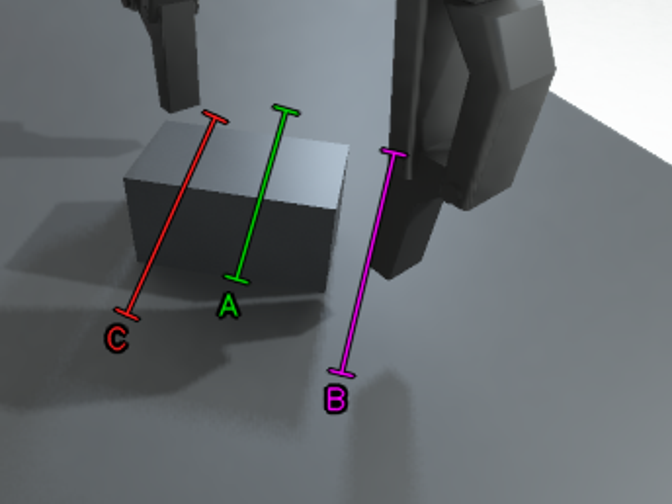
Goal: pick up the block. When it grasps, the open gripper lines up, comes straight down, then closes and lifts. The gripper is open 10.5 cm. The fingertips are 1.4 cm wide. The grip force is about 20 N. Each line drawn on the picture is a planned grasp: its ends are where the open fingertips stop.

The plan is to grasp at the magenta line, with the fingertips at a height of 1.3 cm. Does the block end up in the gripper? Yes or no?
No
